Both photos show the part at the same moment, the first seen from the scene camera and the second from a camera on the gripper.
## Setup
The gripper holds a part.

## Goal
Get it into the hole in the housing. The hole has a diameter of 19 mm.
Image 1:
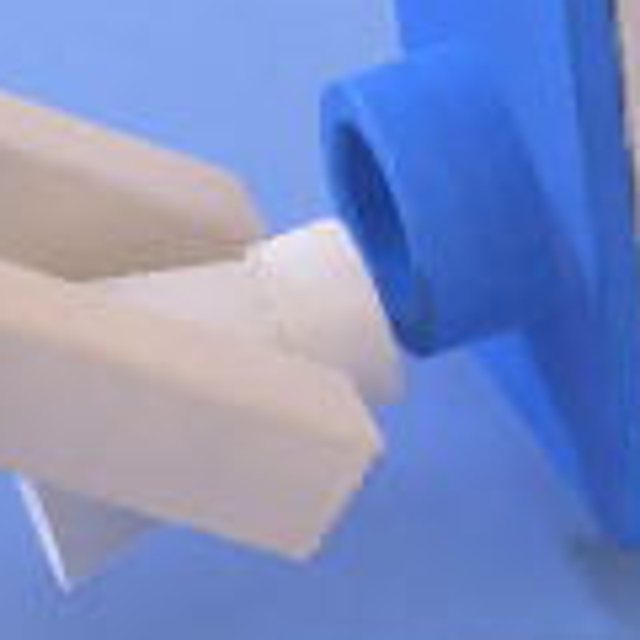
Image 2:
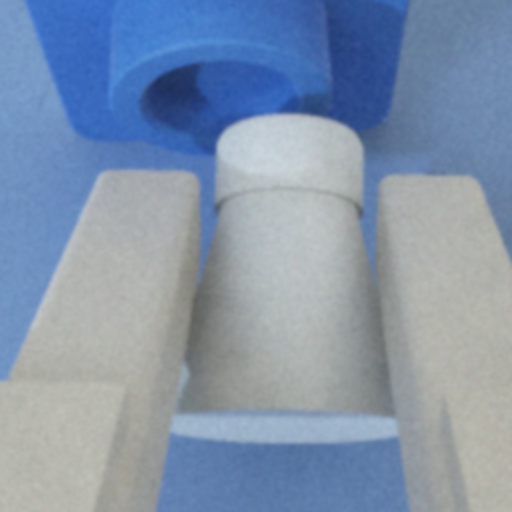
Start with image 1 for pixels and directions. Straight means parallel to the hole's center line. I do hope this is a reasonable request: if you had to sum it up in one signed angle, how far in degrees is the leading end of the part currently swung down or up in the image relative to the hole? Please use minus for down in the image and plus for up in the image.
+2.5°
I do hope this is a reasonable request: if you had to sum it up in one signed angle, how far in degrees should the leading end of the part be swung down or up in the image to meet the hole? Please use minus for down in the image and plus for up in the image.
-2.5°
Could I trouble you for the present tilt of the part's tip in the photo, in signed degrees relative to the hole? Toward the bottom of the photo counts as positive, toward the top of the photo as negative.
-2.5°
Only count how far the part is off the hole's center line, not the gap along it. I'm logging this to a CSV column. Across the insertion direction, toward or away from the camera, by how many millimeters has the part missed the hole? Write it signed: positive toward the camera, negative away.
4.8
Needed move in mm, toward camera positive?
-4.8 mm
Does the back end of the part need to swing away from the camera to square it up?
No
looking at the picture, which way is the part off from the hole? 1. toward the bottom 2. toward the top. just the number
1
